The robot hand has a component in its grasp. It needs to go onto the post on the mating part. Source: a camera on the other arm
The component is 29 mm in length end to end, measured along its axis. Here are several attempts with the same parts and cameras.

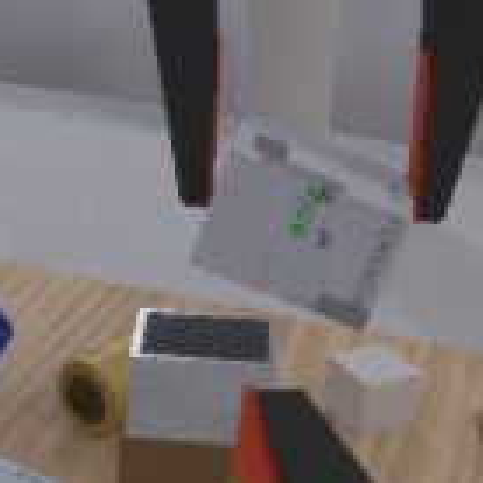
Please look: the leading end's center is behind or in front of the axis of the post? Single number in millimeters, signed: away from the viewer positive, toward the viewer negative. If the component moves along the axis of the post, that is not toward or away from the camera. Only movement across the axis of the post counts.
-10.8
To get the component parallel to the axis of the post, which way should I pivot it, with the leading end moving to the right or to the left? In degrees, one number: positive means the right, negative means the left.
16
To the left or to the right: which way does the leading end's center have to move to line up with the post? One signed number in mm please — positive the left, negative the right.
17.3

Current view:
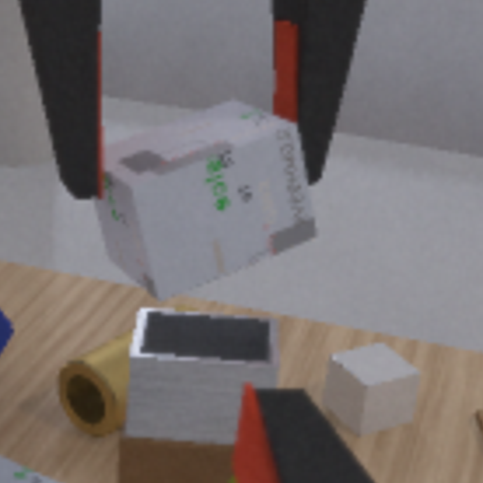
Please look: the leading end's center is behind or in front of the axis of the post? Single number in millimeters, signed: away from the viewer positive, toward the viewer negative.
-2.9
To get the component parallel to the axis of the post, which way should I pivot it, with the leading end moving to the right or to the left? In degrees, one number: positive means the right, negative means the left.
-15
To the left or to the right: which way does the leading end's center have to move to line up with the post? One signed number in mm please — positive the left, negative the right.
-0.5

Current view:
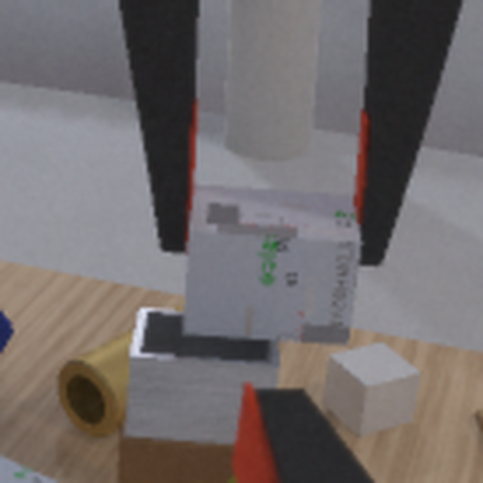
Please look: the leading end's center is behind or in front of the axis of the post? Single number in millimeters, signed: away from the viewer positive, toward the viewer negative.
15.1
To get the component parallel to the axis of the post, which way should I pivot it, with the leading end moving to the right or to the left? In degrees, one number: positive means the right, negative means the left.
0
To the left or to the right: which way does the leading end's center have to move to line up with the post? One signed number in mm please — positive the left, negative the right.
14.8

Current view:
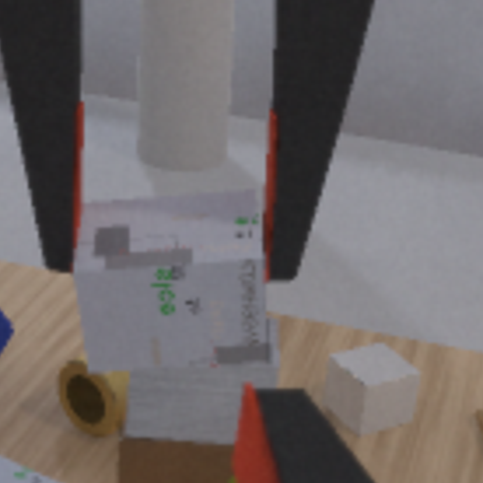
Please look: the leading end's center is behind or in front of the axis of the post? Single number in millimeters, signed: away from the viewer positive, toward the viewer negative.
-9.3
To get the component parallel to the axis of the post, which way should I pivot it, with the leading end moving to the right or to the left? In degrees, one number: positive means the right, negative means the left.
-7
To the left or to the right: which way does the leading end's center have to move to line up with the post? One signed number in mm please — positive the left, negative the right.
-7.3

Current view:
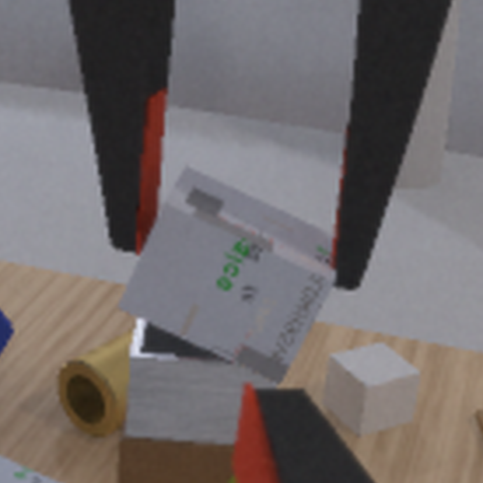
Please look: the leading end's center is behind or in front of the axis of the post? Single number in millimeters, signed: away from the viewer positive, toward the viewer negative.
-7.6
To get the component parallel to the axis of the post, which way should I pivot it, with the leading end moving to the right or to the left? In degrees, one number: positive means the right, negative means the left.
20

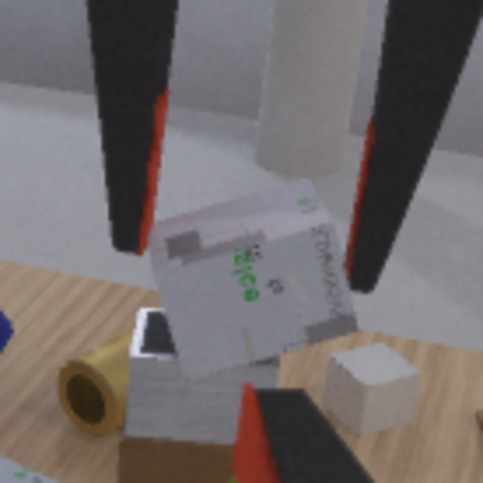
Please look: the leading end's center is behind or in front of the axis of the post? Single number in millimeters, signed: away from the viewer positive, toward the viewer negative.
-6.8
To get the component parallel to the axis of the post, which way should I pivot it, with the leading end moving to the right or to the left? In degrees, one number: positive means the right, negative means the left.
-18
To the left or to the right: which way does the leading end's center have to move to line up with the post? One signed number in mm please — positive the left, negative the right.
14.0

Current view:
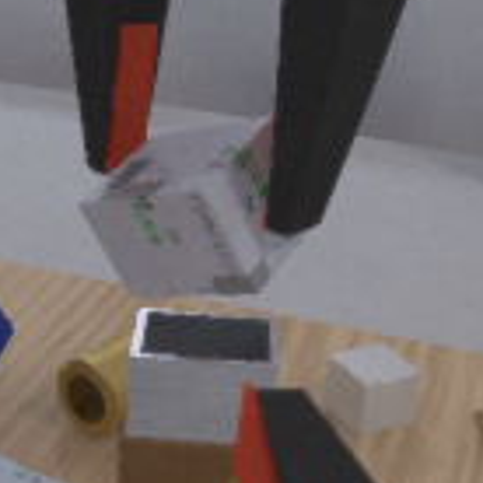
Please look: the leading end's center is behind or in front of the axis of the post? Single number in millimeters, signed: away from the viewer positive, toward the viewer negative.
1.0
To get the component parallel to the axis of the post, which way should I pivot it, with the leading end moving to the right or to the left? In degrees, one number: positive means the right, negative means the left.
-29
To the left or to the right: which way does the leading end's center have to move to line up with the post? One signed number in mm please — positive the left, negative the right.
3.3

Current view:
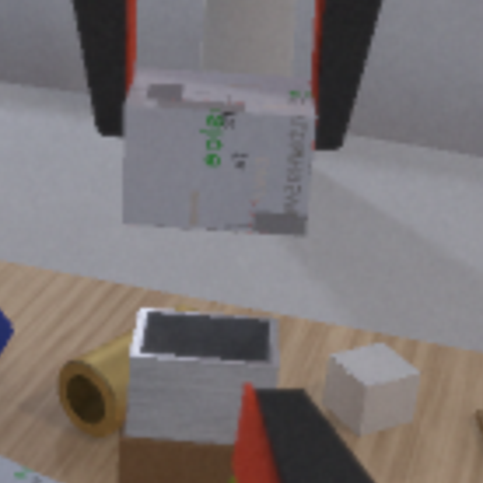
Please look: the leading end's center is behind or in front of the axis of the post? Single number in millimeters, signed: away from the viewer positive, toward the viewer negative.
0.0
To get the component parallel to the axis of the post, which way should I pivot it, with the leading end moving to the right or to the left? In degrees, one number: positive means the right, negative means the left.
0
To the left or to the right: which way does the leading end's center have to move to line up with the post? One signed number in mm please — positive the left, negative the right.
0.0
